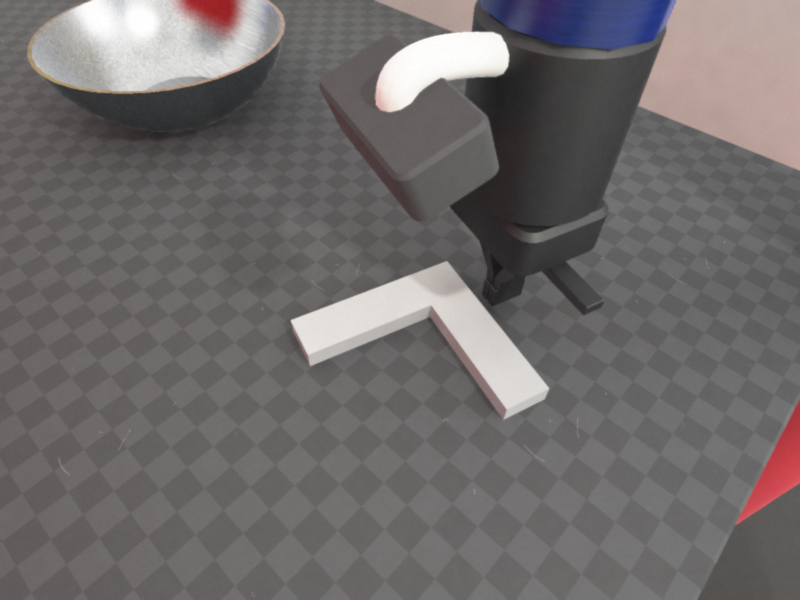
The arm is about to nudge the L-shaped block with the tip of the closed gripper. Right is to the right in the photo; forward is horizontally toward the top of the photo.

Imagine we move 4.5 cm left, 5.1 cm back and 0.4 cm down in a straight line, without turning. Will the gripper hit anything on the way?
Yes.
